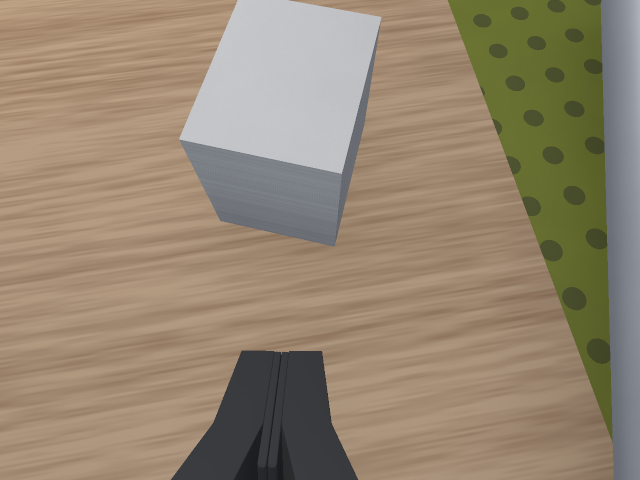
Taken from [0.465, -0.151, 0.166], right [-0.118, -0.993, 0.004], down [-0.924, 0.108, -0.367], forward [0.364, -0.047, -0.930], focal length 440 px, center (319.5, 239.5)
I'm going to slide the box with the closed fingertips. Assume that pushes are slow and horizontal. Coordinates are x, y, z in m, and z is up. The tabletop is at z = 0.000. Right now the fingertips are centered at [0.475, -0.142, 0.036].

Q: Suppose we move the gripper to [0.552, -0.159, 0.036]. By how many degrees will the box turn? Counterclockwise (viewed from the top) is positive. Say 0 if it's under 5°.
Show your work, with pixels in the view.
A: The push goes from [282, 380] to [313, 143].
In the view, it goes mostly up.
The center of mass is at [292, 130]. Projected to the push's height, it's at [290, 118].
The push's line passes right of the center of mass.
Pushing up, right of the center of mass, turns it counterclockwise.
Answer: 17

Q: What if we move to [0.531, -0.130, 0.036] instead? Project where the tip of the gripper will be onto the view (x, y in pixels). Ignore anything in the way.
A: [230, 208]
